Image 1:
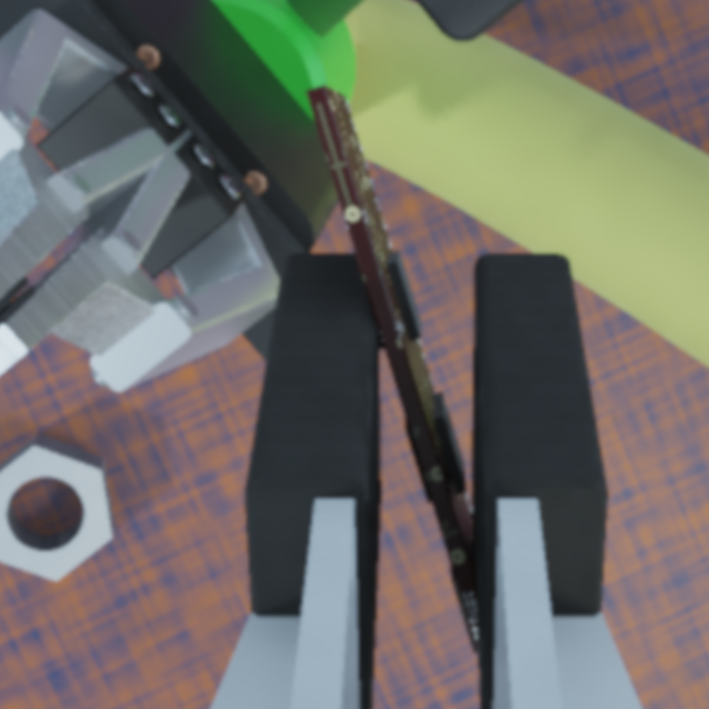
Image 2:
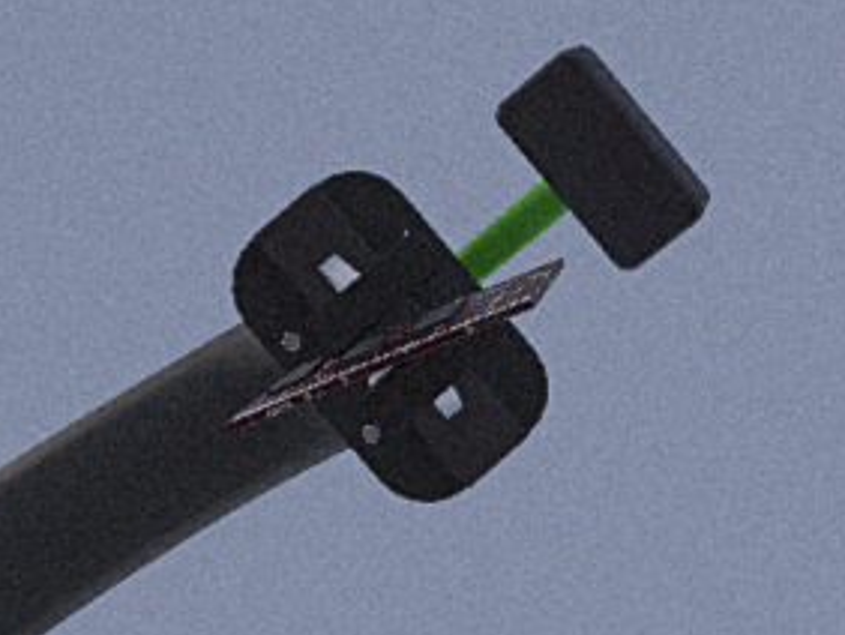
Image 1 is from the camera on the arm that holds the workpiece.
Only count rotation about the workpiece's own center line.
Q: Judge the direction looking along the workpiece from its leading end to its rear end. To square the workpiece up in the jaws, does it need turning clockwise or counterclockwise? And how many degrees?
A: 17° counterclockwise
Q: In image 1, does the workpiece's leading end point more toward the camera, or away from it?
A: Away
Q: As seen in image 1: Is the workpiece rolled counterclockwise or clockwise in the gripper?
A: Counterclockwise
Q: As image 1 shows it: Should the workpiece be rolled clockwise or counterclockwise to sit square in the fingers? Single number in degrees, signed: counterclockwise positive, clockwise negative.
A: -17
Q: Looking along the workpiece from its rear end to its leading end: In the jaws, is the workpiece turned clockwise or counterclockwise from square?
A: Counterclockwise
